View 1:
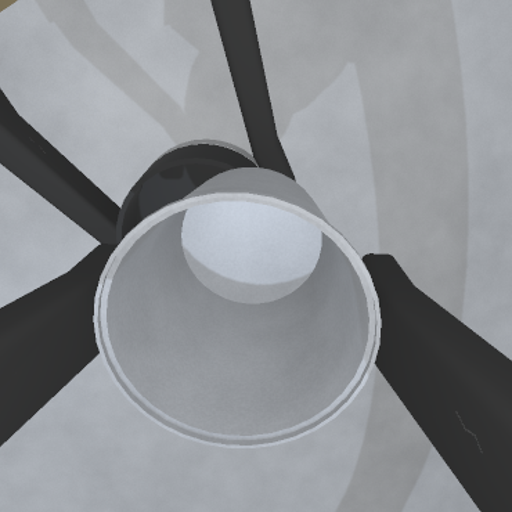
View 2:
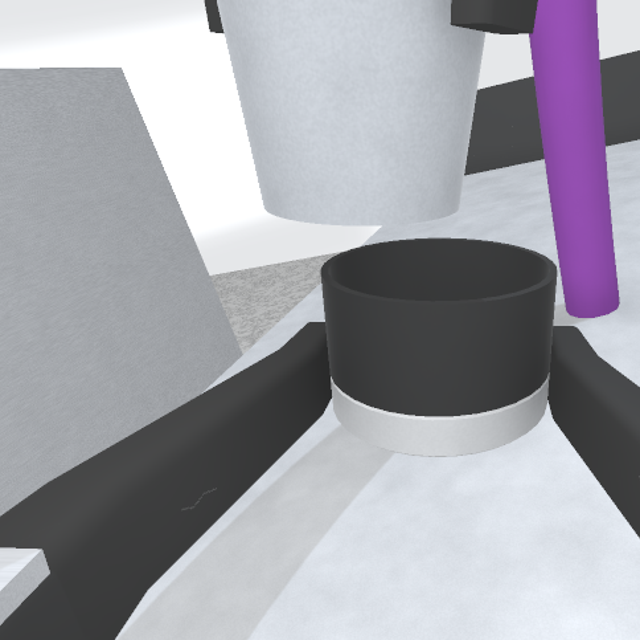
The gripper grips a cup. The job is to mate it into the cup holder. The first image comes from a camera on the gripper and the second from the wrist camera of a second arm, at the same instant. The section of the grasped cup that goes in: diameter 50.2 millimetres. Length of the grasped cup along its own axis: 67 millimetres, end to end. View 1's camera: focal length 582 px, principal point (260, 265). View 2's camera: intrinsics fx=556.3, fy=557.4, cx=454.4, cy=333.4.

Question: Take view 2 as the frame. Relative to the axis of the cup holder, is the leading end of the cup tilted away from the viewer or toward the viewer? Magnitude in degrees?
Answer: 1° away
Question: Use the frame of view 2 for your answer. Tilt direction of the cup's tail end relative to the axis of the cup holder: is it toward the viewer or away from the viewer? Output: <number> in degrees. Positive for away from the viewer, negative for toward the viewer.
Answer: -1
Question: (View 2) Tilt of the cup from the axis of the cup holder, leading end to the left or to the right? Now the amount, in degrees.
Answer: 2° left
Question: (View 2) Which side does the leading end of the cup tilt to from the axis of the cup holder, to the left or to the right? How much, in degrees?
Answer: 2° left
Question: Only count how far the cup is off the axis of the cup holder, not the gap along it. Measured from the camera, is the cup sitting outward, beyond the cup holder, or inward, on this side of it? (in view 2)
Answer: Outward
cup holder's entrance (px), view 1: (198, 240)
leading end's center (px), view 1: (251, 239)
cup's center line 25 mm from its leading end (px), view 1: (247, 266)
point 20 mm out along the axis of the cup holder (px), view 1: (192, 259)
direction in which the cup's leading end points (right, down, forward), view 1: [0.04, -0.37, 0.93]
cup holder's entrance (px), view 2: (439, 264)
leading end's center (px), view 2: (364, 204)
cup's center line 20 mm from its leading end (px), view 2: (361, 122)
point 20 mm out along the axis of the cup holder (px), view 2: (438, 187)
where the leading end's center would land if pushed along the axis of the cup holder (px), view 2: (367, 258)
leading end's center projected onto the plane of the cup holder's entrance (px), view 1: (252, 226)
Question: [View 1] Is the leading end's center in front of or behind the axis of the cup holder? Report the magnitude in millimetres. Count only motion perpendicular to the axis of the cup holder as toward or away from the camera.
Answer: 9.5 mm in front
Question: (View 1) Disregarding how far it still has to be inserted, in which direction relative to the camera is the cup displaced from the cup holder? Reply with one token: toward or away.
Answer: toward
